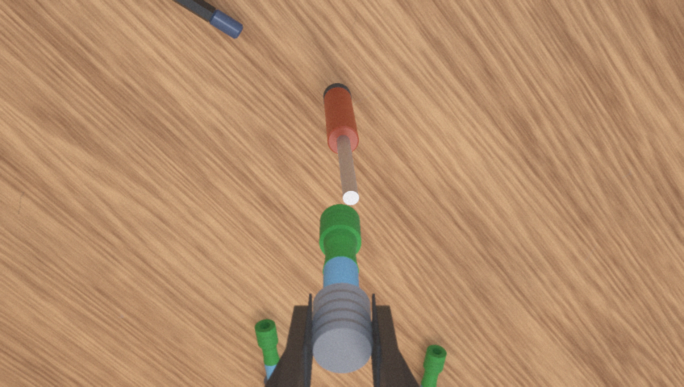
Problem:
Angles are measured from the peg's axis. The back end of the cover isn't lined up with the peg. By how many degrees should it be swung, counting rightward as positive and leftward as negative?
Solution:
+2°
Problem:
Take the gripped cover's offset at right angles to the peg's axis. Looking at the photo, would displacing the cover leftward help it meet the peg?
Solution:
No
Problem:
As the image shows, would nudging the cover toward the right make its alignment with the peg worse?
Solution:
No
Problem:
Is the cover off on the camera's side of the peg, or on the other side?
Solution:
the camera's side
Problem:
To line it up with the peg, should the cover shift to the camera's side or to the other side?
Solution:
the other side
